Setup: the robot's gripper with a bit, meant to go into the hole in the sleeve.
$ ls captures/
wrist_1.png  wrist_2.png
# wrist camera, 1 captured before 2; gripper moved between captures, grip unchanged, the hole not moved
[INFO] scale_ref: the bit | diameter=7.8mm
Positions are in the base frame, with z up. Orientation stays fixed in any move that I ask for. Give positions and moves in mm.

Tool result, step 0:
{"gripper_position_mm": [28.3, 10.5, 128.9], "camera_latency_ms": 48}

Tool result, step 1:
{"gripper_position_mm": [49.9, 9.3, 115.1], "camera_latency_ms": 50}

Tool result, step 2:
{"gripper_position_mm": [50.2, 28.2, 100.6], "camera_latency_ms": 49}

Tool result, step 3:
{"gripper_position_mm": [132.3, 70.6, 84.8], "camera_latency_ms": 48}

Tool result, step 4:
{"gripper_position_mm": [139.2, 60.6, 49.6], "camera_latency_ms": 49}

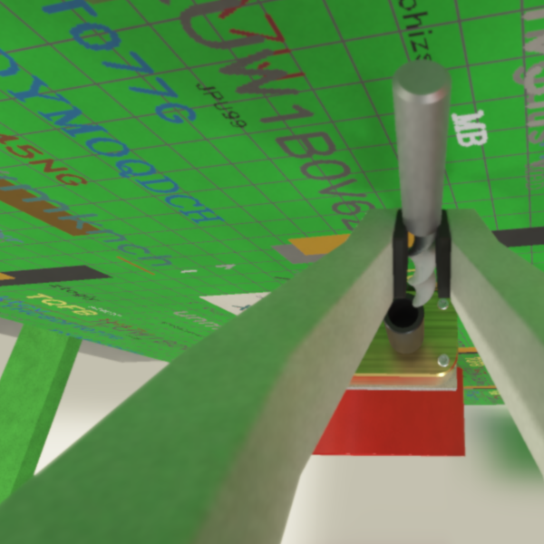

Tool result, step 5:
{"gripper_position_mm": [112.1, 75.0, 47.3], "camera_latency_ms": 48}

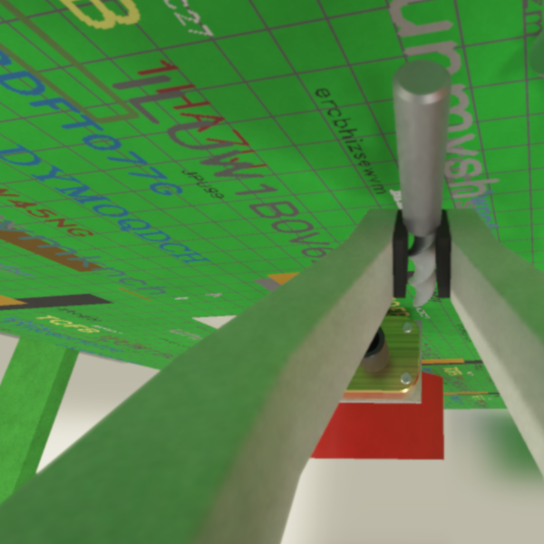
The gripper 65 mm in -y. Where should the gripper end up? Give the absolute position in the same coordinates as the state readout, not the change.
[112.1, 10.0, 47.3]
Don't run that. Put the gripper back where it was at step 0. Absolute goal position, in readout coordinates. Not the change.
[28.3, 10.5, 128.9]
